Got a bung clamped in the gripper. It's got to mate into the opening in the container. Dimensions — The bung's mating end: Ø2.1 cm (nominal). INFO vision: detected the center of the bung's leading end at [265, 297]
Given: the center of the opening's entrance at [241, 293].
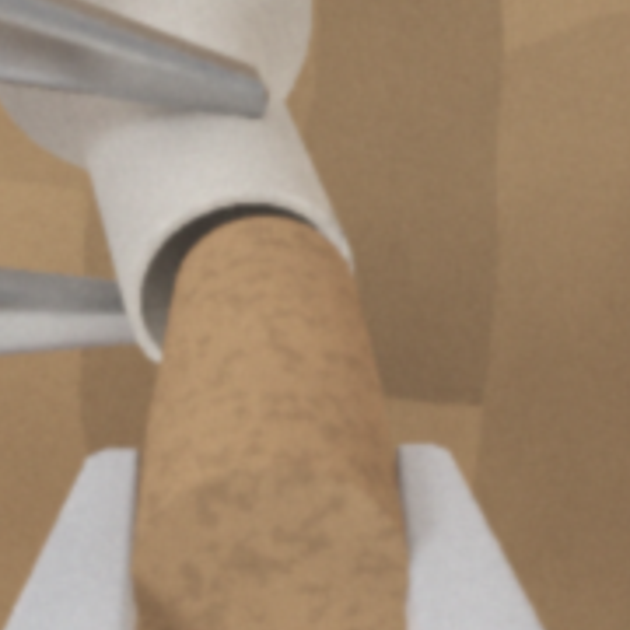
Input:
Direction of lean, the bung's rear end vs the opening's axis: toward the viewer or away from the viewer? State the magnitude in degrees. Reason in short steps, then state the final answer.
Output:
If it were straight, the bung would be seen about 35° from end-on
It's seen about 30° from end-on
Its rear end leans 35 - 30 = 5° toward the viewer, so its tip points away from the viewer
Answer: Toward, 5°
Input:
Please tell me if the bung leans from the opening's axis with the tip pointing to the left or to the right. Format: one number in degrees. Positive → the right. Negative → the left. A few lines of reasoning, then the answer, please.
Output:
Tip at [265, 297]
30 mm back along its center line: [268, 477]
If it were straight, that would be at [333, 485]
The difference has a component of 58.9 px to the left
At about 11.74 px/mm, that's 58.9 / 11.74 = 5.0 mm
Its rear end leans asin(5.0 / 30) = 10° that way, so its tip points to the right
Answer: 10
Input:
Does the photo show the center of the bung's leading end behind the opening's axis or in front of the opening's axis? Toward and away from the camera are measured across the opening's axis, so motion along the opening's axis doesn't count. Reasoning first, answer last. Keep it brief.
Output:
Tip at [265, 297], opening at [241, 293]
Gap along the axis ≈ 13.0 mm
Pushed straight in, it lands at [240, 229]
Its miss has a component of 59.8 px toward the viewer
Scale that way ≈ 8.08 px/mm
Offset = 59.8 / 8.08 = 7.4 mm
Answer: In front
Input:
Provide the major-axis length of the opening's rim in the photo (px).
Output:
206 px
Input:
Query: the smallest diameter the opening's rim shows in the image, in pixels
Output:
170 px
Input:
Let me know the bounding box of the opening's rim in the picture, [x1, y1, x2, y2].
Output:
[140, 202, 341, 378]
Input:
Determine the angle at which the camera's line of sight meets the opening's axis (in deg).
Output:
34°
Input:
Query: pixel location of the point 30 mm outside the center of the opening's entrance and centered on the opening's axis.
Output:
[301, 464]
